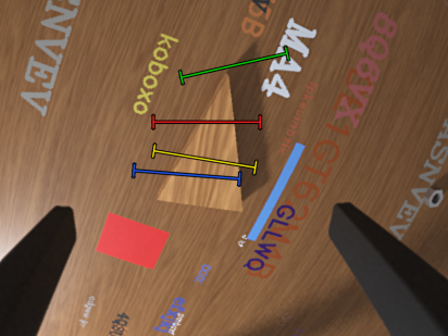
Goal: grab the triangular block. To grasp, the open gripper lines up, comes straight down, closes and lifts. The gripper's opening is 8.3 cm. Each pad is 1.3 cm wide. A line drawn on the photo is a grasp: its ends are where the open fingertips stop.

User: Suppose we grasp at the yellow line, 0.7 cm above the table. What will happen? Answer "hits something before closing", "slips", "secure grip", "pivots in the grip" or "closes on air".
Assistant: secure grip
